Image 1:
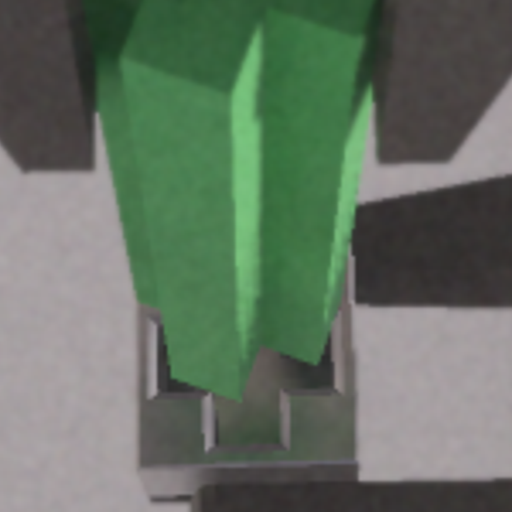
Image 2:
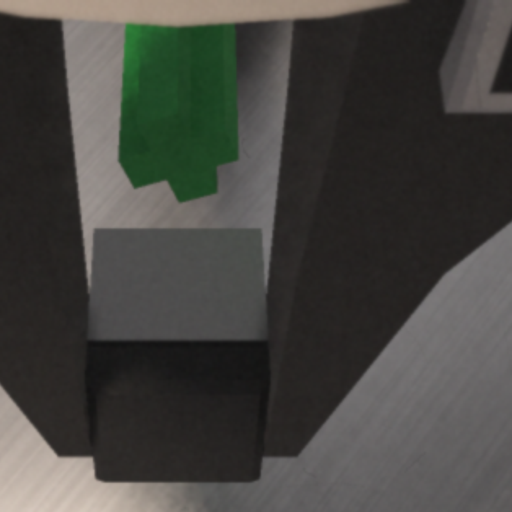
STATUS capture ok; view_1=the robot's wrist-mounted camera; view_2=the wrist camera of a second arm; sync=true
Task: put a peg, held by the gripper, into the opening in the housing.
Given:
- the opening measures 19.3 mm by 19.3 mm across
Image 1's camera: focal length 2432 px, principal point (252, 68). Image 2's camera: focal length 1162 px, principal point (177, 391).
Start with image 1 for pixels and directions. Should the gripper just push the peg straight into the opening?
No. Turn the peg 21° counterclockwise, as seen from its back end. Then slide it straight in.
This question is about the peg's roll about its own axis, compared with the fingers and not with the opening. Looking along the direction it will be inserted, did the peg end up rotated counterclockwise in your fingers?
No
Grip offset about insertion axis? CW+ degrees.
+21°
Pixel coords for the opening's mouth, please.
(245, 355)
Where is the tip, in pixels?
(238, 300)
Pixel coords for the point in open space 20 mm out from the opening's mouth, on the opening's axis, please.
(240, 316)
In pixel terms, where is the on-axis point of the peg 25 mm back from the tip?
(237, 236)
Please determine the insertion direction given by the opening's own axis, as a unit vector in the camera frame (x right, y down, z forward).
[0.02, 0.31, 0.95]
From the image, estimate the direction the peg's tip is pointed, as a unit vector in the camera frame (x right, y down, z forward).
[0.00, 0.32, 0.95]
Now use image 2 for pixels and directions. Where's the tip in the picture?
(178, 160)
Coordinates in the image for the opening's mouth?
(177, 282)
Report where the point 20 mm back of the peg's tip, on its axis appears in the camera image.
(179, 81)
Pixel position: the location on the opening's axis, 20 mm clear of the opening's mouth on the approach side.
(177, 190)
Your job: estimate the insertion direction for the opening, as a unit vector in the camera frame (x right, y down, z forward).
[0.00, 0.80, -0.60]
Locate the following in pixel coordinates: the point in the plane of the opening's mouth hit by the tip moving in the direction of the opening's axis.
(178, 282)
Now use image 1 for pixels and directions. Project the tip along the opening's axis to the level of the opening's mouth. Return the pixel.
(245, 353)
